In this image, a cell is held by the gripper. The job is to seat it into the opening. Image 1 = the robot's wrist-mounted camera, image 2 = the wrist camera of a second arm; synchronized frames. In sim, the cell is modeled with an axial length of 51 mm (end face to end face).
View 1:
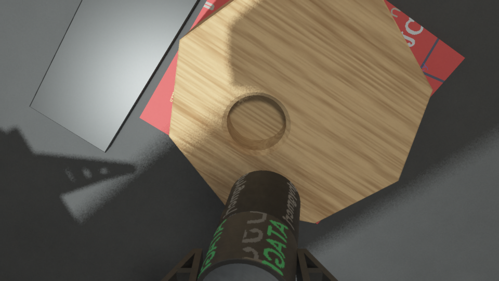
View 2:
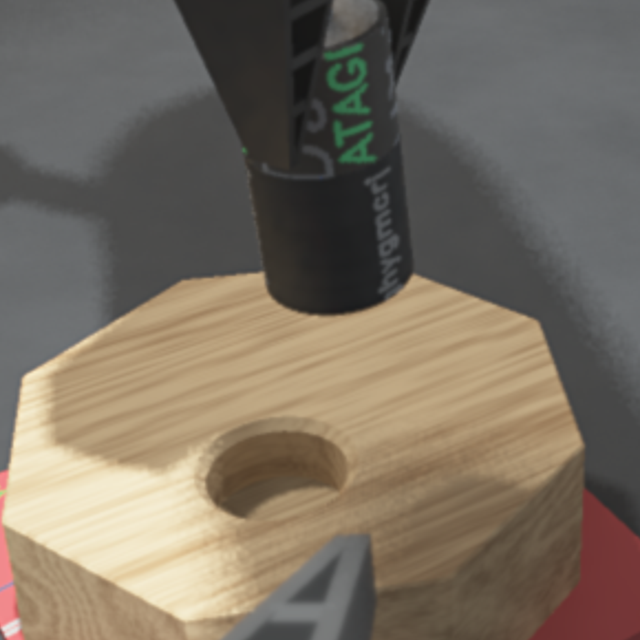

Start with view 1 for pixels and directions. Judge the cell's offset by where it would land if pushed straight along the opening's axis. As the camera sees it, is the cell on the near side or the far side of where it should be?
the far side

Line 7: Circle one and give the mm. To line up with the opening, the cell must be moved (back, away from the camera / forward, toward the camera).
Forward, toward the camera, 12 mm

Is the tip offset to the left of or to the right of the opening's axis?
Right

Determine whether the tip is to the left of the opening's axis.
No

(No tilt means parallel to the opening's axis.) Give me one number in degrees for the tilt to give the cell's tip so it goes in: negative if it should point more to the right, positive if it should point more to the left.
+4°

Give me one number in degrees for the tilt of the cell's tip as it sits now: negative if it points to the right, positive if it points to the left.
-4°
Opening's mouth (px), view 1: (256, 125)
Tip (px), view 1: (264, 202)
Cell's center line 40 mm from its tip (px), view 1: (248, 275)
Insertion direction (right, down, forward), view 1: [0.07, -0.41, 0.91]
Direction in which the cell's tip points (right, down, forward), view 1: [0.14, -0.38, 0.92]
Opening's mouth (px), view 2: (277, 466)
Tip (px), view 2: (340, 273)
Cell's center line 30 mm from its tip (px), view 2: (320, 126)
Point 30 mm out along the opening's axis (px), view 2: (266, 333)
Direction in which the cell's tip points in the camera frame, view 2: [0.02, 0.86, 0.51]
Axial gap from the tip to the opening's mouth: 43 mm
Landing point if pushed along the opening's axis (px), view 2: (350, 465)
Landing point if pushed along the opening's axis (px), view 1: (268, 150)

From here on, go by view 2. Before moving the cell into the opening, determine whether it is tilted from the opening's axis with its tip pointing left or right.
Right

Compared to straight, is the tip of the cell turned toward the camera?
No
